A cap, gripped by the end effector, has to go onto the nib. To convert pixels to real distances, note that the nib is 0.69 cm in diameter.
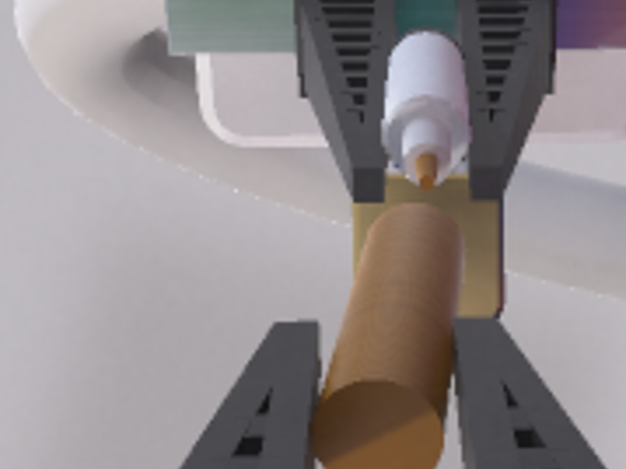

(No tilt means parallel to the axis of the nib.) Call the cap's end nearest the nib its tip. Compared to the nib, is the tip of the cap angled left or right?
Right.
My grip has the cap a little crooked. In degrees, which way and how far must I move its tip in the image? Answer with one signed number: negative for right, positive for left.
4°
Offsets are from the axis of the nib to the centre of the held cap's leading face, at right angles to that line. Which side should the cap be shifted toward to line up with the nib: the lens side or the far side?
the far side
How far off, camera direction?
1.1 mm too close to the camera.
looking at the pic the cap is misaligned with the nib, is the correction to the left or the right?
to the right
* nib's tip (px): [427, 182]
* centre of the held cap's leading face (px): [415, 248]
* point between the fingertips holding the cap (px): [386, 342]
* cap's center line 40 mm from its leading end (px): [379, 428]
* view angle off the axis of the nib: 20°
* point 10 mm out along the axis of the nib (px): [427, 210]
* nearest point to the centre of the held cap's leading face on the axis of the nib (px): [427, 258]
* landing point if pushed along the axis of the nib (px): [416, 174]
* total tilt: 4°
